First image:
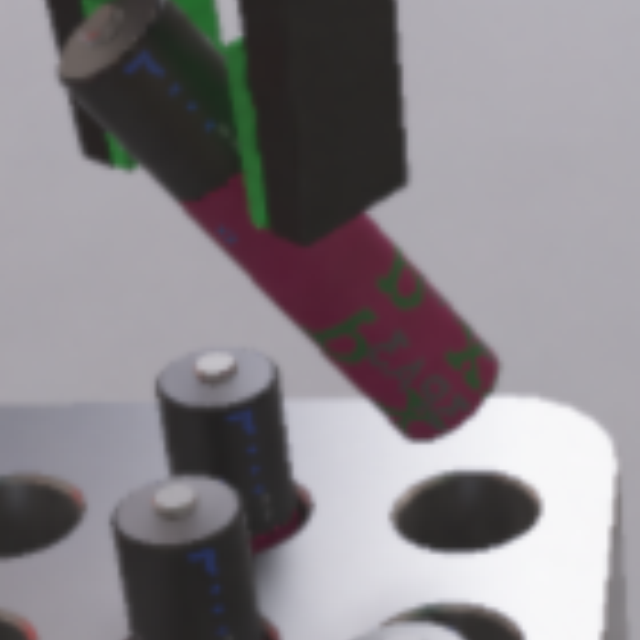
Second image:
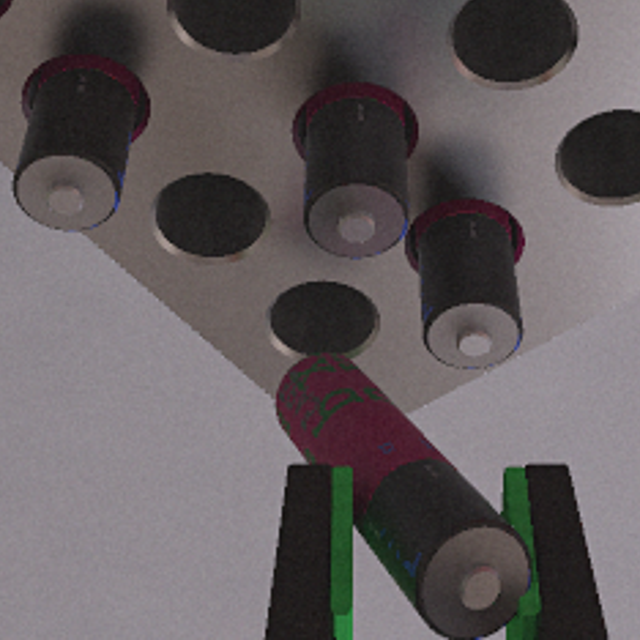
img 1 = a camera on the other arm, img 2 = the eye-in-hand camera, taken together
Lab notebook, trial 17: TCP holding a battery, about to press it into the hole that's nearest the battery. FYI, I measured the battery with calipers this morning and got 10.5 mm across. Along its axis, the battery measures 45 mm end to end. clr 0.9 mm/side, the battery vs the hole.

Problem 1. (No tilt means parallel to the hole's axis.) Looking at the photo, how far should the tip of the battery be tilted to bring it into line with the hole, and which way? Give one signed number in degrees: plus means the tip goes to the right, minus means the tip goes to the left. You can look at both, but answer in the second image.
17°
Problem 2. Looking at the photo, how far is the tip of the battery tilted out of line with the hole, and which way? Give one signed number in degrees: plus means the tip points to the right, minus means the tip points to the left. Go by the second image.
-17°
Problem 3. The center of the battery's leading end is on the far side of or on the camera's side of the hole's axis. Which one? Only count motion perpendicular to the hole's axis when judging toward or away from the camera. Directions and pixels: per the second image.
Camera's side
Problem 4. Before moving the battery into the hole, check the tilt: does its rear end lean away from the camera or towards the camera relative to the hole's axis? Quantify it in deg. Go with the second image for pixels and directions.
Towards, 28°
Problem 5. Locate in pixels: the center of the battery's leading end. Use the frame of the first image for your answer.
(451,397)
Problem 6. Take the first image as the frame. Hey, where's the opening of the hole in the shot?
(467,510)
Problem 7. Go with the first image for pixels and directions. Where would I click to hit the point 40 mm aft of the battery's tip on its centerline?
(142,68)
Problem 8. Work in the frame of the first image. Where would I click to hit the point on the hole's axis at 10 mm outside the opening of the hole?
(458,412)
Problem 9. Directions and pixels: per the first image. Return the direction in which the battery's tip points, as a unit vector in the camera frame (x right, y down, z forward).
[0.55, 0.59, 0.59]
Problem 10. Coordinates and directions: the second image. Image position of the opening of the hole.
(322,323)
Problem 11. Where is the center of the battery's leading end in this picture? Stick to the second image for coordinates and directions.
(320,397)
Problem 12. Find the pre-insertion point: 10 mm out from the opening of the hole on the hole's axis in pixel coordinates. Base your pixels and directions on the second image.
(321,389)
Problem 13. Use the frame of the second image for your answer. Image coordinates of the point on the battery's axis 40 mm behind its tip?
(458,561)
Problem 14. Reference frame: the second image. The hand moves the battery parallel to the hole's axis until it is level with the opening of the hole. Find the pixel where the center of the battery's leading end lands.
(321,319)
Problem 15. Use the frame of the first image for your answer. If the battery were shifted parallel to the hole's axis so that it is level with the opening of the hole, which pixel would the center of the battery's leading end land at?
(462,514)
